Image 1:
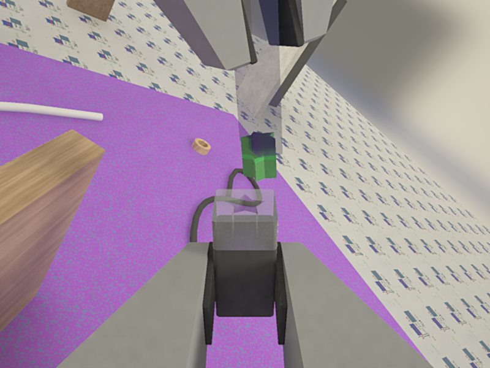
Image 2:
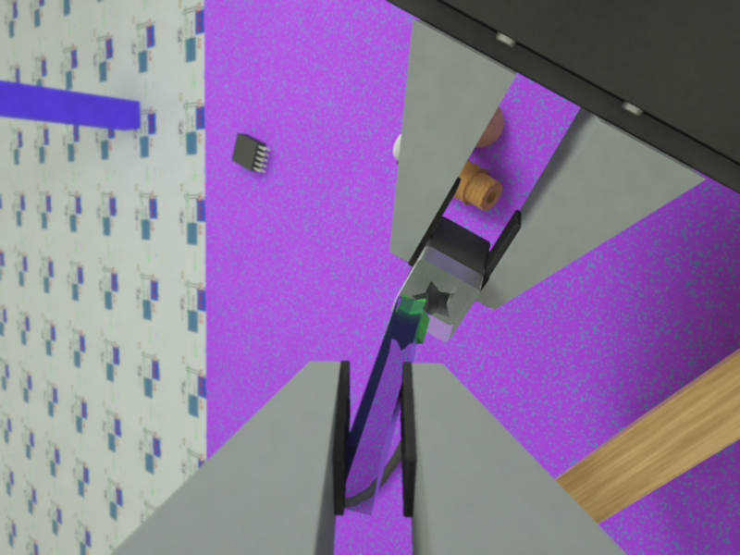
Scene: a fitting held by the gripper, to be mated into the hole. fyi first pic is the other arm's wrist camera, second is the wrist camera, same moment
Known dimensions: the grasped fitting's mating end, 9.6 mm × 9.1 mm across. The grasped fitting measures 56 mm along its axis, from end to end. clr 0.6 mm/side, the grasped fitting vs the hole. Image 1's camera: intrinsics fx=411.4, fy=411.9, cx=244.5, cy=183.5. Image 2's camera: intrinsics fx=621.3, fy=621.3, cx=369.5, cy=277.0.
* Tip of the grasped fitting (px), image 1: [261, 175]
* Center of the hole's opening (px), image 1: [245, 204]
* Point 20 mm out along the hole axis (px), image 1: [245, 139]
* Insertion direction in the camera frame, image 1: [0.00, 0.89, 0.46]
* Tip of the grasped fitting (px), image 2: [412, 308]
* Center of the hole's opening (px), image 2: [434, 301]
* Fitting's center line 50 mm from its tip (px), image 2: [366, 455]
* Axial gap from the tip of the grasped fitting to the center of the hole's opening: 9.5 mm
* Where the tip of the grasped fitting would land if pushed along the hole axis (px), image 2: [419, 292]
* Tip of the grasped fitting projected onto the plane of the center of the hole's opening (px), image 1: [260, 204]
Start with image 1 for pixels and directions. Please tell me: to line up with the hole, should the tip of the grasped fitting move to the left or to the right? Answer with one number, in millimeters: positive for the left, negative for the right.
4.6
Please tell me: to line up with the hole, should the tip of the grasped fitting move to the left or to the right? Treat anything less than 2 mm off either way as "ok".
Left
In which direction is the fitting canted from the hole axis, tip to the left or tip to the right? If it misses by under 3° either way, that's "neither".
Right
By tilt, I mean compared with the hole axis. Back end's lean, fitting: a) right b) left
b
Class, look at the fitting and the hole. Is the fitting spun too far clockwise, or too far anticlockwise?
anticlockwise
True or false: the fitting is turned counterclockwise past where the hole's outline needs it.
True
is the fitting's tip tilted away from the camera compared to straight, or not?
no
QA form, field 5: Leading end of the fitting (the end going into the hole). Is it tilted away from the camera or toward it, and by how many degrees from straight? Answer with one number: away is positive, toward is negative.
-4°
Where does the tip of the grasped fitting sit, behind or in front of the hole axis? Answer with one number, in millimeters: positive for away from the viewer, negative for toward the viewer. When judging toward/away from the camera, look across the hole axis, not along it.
0.0
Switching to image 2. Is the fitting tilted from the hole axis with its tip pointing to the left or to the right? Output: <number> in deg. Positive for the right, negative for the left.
-3
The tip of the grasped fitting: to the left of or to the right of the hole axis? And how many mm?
Left, 4.5 mm
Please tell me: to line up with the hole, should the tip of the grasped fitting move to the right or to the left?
Right
